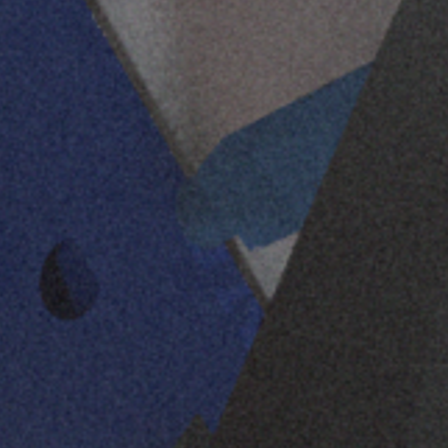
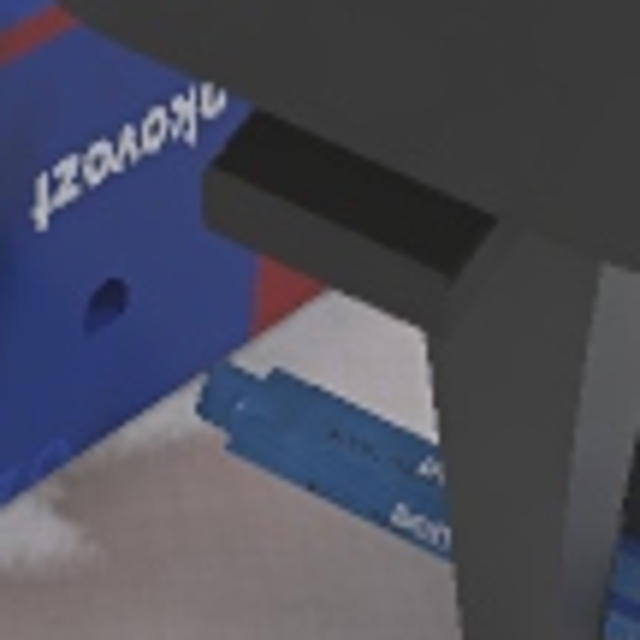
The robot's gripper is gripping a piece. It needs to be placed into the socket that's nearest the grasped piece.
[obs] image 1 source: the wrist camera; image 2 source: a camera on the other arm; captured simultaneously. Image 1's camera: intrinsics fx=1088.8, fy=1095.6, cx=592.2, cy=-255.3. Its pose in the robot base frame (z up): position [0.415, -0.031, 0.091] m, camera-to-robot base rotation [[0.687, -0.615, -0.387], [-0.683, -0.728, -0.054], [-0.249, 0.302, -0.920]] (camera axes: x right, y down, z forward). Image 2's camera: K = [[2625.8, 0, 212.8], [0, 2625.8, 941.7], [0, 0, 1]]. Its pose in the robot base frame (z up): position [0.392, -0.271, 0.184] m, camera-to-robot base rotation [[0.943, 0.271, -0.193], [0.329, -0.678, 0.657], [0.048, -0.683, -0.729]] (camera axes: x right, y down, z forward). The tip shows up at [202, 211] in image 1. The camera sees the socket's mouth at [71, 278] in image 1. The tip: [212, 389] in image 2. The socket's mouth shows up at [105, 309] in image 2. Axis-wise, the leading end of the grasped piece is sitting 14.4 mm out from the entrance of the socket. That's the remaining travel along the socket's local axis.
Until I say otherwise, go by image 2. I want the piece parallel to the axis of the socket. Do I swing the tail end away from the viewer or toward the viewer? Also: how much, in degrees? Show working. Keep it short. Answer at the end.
Tip at [212, 389]
50 mm back along its center line: [621, 589]
If it were straight, that would be at [596, 589]
The difference has a component of 28.8 px away from the viewer
At about 3.42 px/mm, that's 28.8 / 3.42 = 8.4 mm
Its tail end leans asin(8.4 / 50) = 10° that way, so its tip points toward the viewer
=> 10 degrees toward
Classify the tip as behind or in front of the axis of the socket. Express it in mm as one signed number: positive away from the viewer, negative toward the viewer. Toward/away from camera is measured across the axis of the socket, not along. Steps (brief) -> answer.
Image 2: tip at [212, 389], socket at [105, 309]
Image 1: tip at [202, 211], socket at [71, 278]
Let g be the gap along the axis, d the offset away from image 2's camera, and s the offset downward in image 2
s ≈ 2.4 mm
In image 2 it looks 14.1 mm out along the axis: 0.84 g + 0.54 d = 14.1
In image 1 it looks -3.3 mm across the axis (down is positive): -0.99 d + 0.14 s = -3.3
Solving: g = 14.4 mm, d = 3.7 mm
=> 3.7
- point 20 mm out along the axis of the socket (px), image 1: [228, 243]
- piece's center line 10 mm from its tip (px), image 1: [280, 173]
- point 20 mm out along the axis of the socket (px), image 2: [248, 382]
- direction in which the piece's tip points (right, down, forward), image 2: [-0.85, -0.47, 0.25]
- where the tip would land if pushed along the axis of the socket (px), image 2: [112, 337]
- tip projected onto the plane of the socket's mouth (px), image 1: [94, 237]
